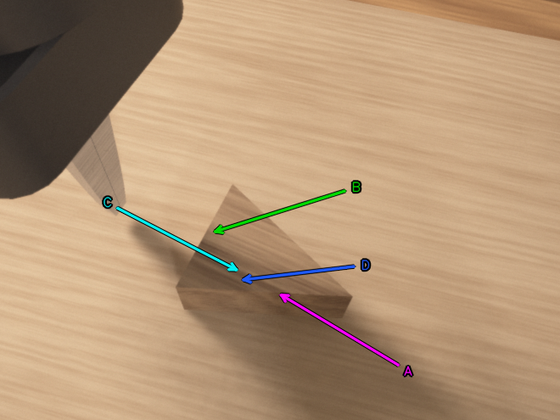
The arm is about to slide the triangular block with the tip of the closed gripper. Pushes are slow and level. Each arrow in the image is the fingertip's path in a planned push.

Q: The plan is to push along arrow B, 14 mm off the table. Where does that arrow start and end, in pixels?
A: From (344, 190) to (215, 231)

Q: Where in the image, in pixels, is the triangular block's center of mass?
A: (252, 267)

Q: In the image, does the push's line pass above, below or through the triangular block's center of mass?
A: Above it

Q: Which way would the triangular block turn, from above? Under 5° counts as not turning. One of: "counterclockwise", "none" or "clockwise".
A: counterclockwise
